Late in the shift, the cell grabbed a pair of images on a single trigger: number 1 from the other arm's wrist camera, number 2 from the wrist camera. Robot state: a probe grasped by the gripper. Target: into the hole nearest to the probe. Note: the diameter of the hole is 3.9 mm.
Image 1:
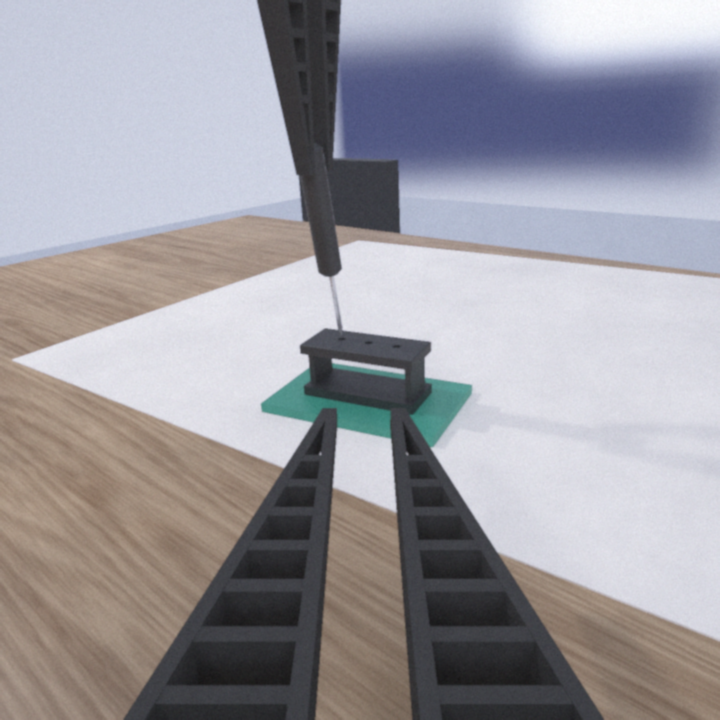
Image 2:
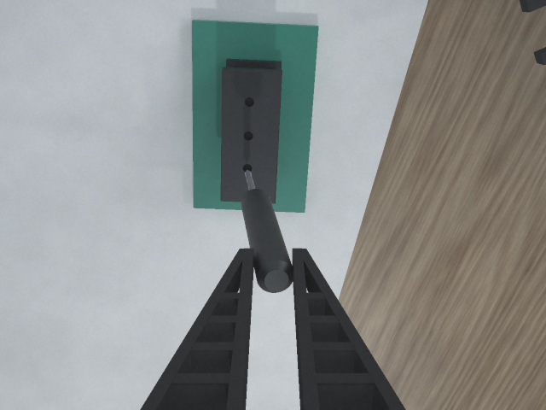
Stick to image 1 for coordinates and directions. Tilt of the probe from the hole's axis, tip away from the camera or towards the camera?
Away

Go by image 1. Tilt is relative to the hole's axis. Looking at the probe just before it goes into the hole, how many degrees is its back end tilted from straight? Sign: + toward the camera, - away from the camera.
+6°

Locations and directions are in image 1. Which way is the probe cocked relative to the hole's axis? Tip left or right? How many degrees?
5° right

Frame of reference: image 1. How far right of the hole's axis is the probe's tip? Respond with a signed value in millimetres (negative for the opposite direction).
0.0

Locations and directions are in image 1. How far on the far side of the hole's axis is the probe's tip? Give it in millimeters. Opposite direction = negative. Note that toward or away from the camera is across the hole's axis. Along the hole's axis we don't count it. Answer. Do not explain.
0.0
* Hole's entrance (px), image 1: (341, 339)
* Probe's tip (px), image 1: (341, 334)
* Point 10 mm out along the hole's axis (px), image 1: (340, 319)
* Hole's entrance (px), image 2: (247, 168)
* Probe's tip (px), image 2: (247, 170)
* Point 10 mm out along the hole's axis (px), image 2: (246, 176)
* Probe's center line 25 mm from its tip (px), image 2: (253, 193)
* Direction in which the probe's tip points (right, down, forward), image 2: [-0.14, -0.42, 0.90]
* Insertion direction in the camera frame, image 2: [0.00, -0.39, 0.92]
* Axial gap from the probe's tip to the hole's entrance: 2.2 mm
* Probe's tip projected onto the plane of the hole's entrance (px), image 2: (247, 168)
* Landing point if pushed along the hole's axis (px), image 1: (341, 339)
